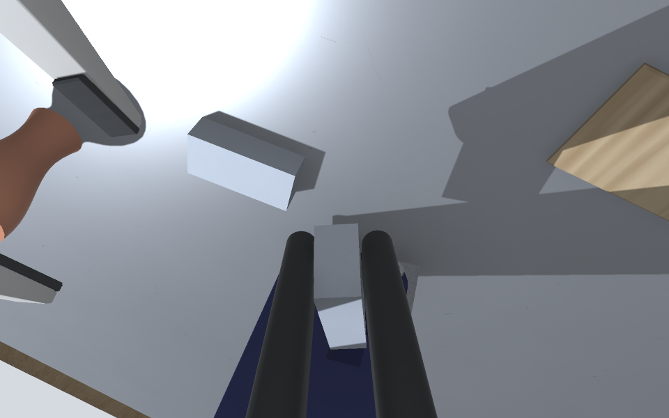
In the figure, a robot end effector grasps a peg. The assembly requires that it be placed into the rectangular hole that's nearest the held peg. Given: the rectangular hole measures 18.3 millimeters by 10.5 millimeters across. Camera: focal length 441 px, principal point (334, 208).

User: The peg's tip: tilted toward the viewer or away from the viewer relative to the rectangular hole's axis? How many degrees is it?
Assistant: Away, 11°

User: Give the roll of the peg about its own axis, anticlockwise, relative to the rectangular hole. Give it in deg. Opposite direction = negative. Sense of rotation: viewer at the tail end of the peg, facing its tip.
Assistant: 16

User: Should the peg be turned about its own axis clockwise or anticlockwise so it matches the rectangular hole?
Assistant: Clockwise

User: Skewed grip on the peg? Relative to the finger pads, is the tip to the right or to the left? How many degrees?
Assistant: Right, 4°

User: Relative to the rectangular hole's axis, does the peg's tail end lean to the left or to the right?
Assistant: Left

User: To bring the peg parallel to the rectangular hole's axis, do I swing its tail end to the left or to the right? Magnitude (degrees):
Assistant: Right, 4°
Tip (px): (347, 317)
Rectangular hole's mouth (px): (350, 335)
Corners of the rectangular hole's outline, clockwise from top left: (341, 307), (373, 314), (359, 367), (325, 358)
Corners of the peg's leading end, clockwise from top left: (330, 289), (363, 288), (366, 348), (330, 349)
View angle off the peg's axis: 20°
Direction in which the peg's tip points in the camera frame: [0.09, 0.55, 0.83]
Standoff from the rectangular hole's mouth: 11.6 mm
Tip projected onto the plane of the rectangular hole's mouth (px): (347, 337)
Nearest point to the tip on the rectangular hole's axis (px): (350, 316)
